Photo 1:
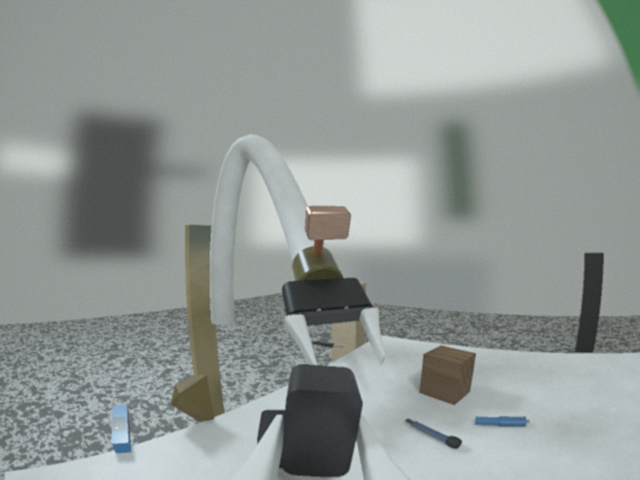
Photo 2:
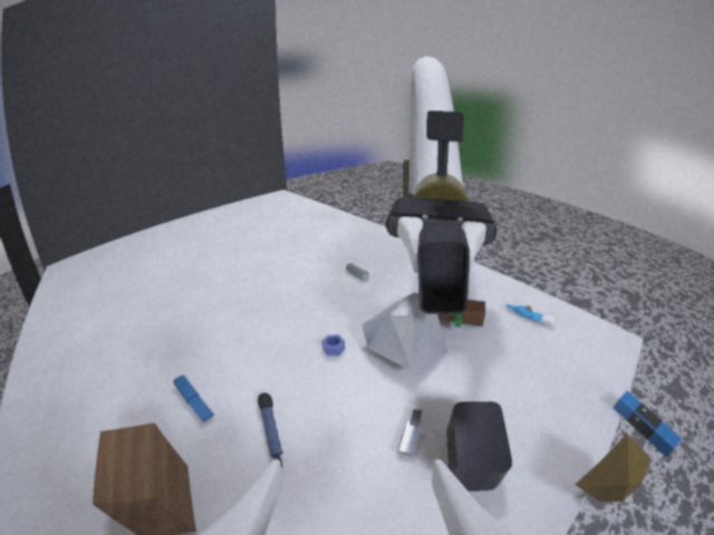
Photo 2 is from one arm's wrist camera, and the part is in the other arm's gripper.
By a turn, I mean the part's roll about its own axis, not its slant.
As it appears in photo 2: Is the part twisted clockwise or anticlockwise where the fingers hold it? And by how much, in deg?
5° anticlockwise
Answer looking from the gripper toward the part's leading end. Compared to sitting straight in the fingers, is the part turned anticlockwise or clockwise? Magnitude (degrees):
5° clockwise
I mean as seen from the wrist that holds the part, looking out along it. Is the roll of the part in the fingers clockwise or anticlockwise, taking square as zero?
clockwise
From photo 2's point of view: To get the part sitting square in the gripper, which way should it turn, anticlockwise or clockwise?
clockwise
